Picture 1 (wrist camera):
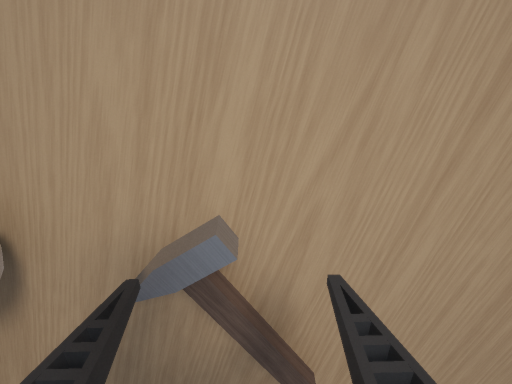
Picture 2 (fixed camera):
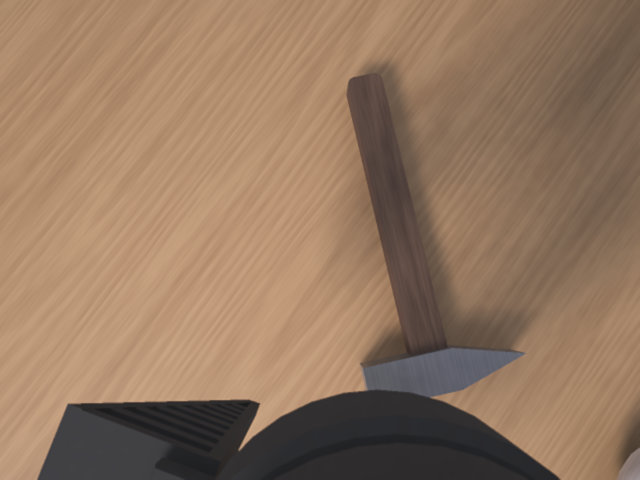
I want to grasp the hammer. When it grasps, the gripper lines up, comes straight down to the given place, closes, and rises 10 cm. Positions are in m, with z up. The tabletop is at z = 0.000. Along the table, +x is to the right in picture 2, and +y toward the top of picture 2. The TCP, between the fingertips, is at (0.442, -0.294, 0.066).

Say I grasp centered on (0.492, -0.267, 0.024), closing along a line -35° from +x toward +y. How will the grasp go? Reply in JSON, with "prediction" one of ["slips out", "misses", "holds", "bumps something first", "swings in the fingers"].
{"prediction": "misses"}
